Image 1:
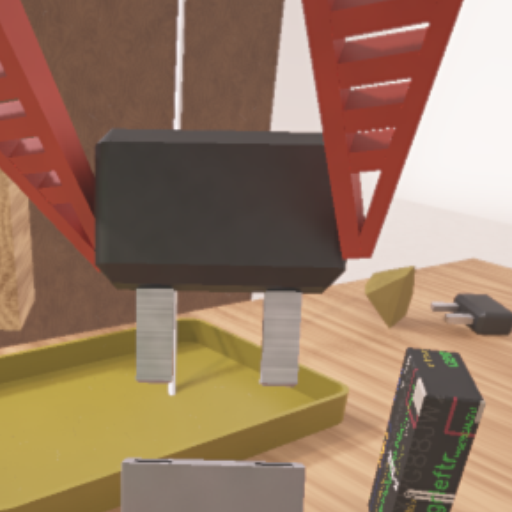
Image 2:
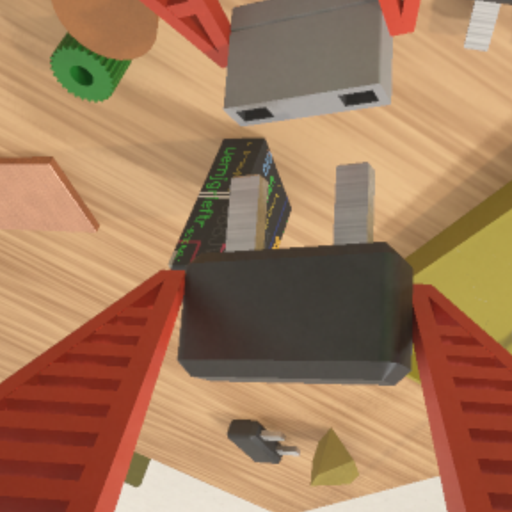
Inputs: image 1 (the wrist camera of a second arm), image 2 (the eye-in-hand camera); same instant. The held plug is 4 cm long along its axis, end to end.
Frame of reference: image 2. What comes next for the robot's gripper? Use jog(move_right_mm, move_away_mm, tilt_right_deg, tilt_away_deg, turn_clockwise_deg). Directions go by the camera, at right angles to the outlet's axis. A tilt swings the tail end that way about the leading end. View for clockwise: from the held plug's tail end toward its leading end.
jog(0.1, 0.0, 0, 0, 0)
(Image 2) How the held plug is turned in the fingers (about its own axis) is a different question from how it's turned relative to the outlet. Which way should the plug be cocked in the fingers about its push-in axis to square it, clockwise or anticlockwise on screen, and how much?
clockwise, 23°
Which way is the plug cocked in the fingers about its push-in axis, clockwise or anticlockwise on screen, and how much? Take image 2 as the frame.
anticlockwise, 23°
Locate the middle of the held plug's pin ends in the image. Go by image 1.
(216,384)
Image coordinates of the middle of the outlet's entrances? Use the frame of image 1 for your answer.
(213,462)
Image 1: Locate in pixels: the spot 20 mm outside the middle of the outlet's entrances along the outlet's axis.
(217,349)
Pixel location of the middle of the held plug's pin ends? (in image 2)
(301,172)
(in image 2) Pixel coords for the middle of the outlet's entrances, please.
(305,106)
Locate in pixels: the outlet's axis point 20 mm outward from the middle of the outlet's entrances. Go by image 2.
(299,202)
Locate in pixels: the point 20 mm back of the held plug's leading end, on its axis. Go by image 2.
(295,273)
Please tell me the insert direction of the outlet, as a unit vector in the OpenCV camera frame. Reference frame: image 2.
[0.06, -0.97, 0.24]
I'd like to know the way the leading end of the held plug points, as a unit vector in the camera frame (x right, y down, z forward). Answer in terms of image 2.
[0.06, -0.97, 0.24]
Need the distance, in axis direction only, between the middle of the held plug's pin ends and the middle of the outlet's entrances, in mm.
13.9
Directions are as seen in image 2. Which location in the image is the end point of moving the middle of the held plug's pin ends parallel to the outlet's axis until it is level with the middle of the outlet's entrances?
(304,106)
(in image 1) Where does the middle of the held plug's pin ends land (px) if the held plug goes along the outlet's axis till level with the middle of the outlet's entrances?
(213,462)
